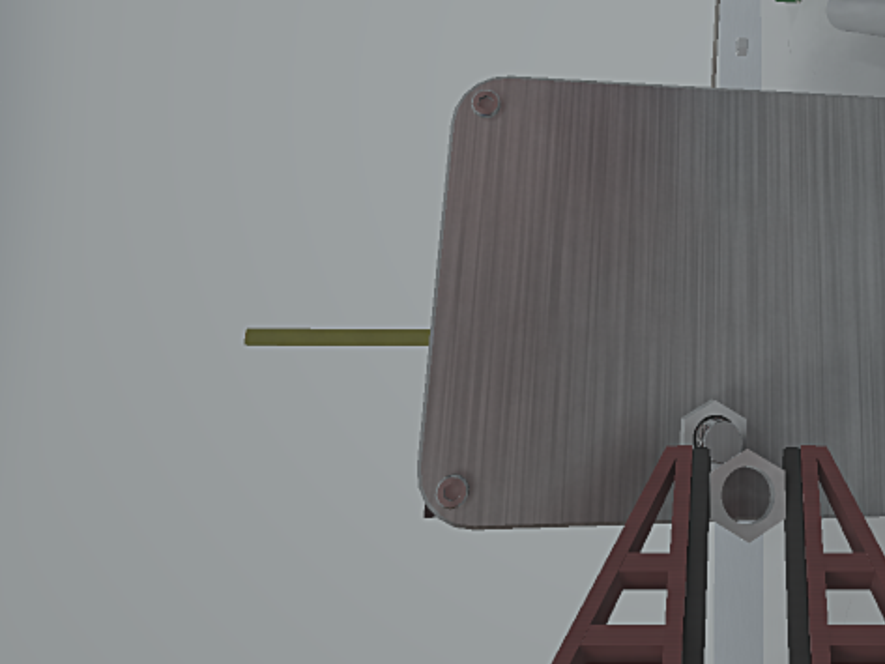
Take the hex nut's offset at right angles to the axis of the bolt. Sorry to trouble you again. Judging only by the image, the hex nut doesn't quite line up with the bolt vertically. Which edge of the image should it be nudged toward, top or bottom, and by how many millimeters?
Top, 5.8 mm
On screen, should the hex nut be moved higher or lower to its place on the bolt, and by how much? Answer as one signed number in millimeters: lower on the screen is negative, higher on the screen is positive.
+5.8 mm
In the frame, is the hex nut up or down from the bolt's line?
It's down from the line in the frame.
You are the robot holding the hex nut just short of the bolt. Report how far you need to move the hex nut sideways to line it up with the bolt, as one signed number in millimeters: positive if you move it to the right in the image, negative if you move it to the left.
-1.4 mm
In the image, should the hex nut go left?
Yes
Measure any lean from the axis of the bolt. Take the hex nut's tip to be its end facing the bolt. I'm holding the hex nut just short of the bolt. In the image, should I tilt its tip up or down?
Up
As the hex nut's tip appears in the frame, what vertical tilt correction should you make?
Tip tilted up
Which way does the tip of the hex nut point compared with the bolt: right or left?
Right
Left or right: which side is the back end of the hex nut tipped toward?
Left
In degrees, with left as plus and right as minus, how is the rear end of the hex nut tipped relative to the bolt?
+5°
